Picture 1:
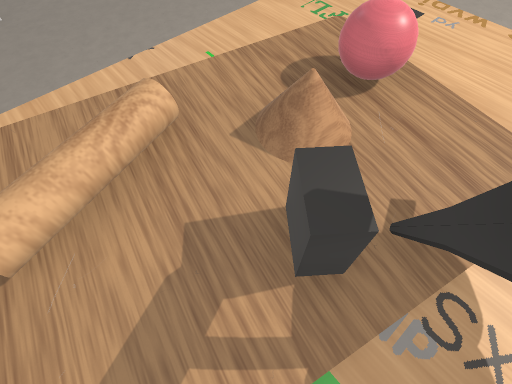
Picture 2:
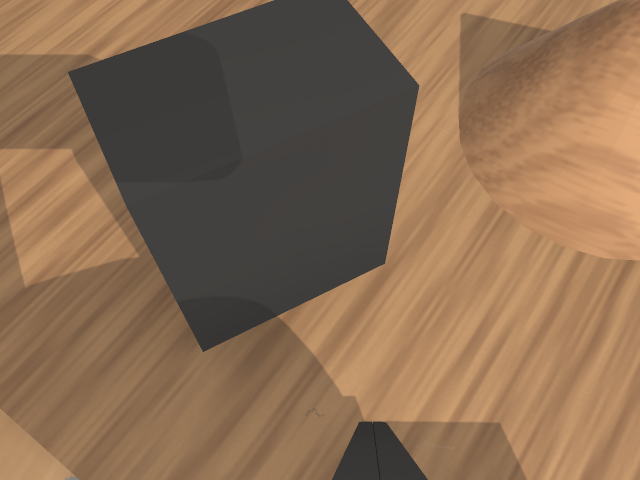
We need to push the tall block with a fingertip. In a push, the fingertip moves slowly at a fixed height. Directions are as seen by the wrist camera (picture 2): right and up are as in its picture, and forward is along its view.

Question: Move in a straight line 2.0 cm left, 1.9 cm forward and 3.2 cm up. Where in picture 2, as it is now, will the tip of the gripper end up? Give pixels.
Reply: (284, 270)

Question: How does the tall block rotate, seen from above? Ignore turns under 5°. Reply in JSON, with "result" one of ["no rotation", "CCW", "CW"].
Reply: {"result": "no rotation"}
